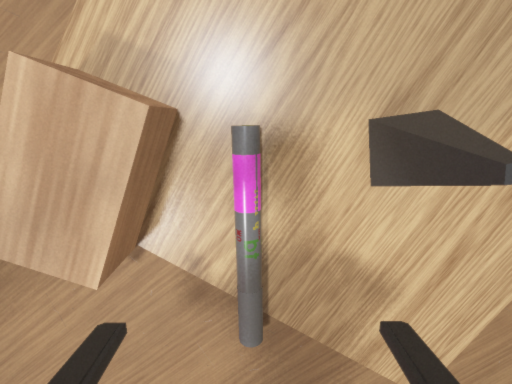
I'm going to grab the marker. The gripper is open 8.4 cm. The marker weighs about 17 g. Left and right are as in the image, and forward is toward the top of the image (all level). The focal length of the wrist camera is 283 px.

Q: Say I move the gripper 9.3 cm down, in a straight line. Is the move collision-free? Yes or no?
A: No

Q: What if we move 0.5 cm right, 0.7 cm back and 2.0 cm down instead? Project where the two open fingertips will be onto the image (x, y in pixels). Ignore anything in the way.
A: (163, 306) and (369, 305)

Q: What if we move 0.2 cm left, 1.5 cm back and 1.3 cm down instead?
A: (141, 334) and (356, 333)

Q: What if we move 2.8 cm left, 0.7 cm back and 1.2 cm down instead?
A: (68, 319) and (289, 318)
